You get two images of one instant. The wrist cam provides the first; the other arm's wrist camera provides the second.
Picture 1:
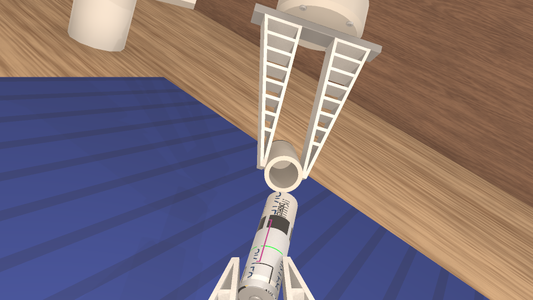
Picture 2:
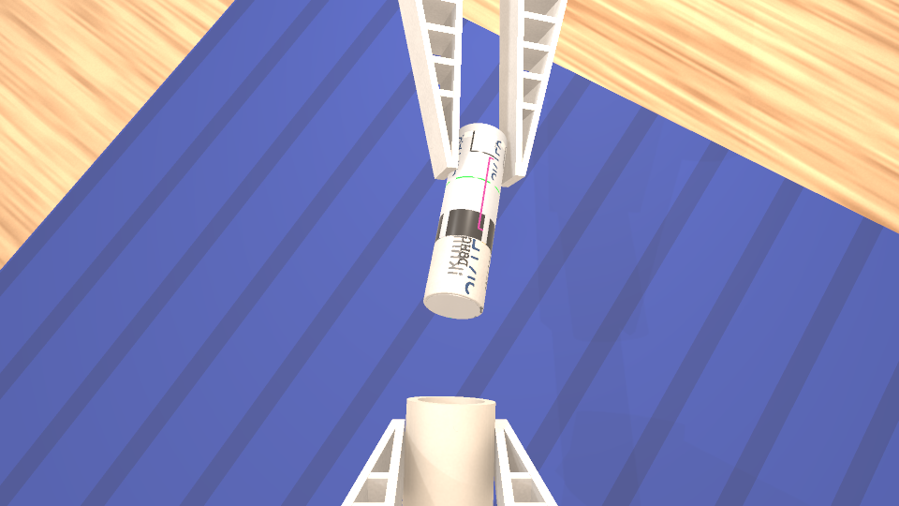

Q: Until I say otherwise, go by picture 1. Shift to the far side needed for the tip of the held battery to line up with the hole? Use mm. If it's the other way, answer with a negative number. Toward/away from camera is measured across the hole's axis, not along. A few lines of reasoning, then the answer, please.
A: Picture 1: tip at (282, 203), hole at (283, 174)
Picture 2: tip at (453, 307), hole at (451, 400)
Let g be the gap along the axis, d the offset away from picture 1's camera, and s the offset to the right in picture 1
s ≈ -3.8 mm
In picture 1 it looks 16.3 mm out along the axis: 0.32 g + 0.95 d + 0.02 s = 16.3
In picture 2 it looks 27.4 mm out along the axis: 1.0 g + 0.08 d - 0.04 s = 27.4
Solving: g = 26.6 mm, d = 8.3 mm
Answer: -8.3
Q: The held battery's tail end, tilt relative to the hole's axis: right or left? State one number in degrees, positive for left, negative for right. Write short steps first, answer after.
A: Tip at (282, 203)
50 mm back along its center line: (263, 272)
If it were straight, that would be at (288, 246)
The difference has a component of 30.0 px left
At about 2.16 px/mm, that's 30.0 / 2.16 = 13.9 mm
Its tail end leans asin(13.9 / 50) = 16° that way, so its tip points right
Answer: 16
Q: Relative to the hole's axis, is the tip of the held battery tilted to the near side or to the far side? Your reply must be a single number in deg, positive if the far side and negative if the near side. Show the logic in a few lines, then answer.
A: Tip at (282, 203)
50 mm back along its center line: (263, 272)
If it were straight, that would be at (288, 246)
The difference has a component of 25.7 px to the far side
At about 1.93 px/mm, that's 25.7 / 1.93 = 13.3 mm
Its tail end leans asin(13.3 / 50) = 15° that way, so its tip points to the near side
Answer: -15
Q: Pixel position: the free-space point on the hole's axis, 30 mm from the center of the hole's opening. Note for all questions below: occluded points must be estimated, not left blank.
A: (286, 191)
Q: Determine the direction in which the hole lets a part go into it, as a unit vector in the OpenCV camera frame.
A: [-0.02, -0.25, 0.97]
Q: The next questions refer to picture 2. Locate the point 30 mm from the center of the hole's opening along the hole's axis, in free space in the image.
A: (454, 293)
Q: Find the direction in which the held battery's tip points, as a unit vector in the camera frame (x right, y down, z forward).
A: [-0.16, 0.86, -0.48]
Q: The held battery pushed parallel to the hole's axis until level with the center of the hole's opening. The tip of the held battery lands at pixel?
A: (449, 397)
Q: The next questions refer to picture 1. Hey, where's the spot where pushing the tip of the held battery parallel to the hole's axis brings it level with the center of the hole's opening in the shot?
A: (279, 187)
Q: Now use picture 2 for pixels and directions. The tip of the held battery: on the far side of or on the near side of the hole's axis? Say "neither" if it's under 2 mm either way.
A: Far side
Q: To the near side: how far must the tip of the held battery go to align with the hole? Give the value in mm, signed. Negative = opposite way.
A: 9.1
